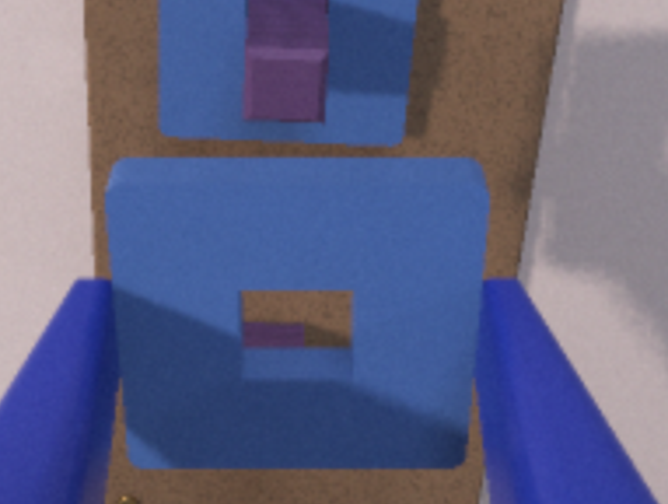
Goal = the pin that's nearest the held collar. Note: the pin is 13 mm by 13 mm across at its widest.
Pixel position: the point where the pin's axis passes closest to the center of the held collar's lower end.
(282, 269)

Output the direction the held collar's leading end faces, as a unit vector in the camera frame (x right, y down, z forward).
[0.00, -0.49, 0.87]

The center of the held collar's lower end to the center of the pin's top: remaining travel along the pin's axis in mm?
46.5 mm

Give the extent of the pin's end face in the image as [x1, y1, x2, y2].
[250, 58, 320, 120]

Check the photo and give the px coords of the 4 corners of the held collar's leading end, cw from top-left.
(110, 156), (484, 156), (460, 436), (134, 436)

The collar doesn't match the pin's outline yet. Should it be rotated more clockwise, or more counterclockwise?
It should be rotated more clockwise.

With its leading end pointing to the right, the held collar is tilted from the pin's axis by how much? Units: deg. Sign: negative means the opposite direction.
0

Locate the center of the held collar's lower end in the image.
(297, 306)

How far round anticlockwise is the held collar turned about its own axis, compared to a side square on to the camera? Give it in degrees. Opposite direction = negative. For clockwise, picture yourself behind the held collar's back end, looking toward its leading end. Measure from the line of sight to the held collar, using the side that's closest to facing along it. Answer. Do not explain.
0

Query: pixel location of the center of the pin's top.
(285, 89)

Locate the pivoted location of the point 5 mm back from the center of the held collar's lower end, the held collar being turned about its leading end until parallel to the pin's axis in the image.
(297, 331)

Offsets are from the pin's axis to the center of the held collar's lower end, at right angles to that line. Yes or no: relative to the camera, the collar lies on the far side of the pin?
Yes

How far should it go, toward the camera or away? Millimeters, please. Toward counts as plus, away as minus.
+5.6 mm

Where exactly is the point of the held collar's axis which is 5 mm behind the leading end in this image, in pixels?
(297, 331)

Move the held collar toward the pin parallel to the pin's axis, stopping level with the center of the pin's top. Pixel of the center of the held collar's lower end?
(297, 121)
